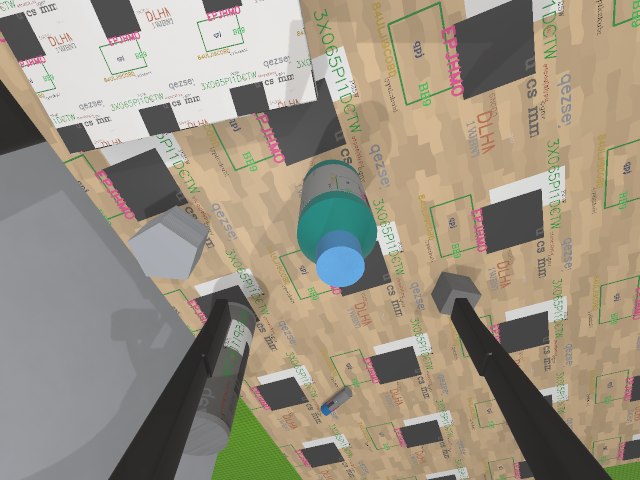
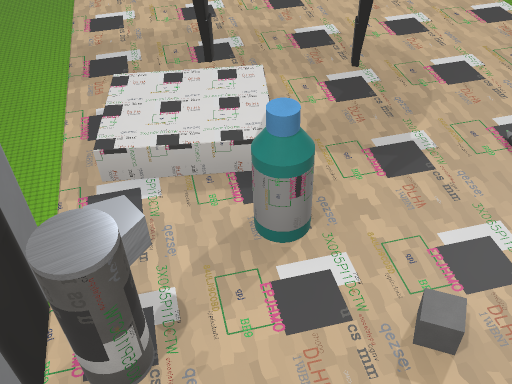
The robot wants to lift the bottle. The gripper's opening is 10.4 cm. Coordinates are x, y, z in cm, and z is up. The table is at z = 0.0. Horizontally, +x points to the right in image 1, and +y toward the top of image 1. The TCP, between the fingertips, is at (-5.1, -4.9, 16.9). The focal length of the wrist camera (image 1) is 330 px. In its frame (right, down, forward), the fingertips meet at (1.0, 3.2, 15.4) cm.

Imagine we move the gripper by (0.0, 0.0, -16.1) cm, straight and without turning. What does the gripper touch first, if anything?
The bottle

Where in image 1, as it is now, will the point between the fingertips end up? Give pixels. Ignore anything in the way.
(330, 189)

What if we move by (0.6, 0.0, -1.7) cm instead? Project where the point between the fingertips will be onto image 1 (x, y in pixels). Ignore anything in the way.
(351, 286)

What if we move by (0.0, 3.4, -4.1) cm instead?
(338, 206)

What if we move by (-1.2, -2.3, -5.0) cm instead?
(316, 283)

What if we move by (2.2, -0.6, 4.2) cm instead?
(406, 398)

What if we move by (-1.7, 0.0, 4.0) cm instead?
(299, 381)

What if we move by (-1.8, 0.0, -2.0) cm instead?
(303, 283)

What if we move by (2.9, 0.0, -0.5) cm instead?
(400, 301)

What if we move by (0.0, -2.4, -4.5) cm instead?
(335, 290)
